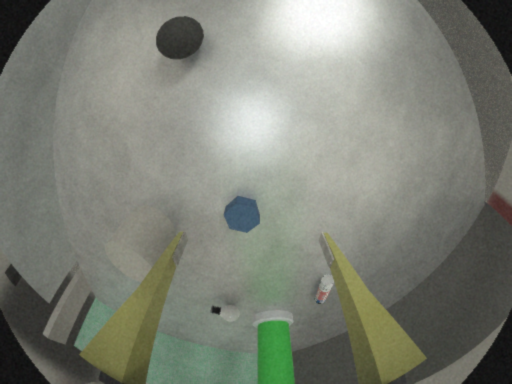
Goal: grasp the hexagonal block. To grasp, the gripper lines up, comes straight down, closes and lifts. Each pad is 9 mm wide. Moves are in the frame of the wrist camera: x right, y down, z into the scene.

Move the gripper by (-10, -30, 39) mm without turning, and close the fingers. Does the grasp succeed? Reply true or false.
false

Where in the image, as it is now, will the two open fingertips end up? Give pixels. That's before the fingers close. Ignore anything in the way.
(191, 194) and (295, 195)

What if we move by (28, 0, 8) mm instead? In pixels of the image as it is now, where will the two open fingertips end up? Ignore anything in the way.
(224, 234) and (345, 231)

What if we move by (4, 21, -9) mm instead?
(189, 265) and (325, 265)
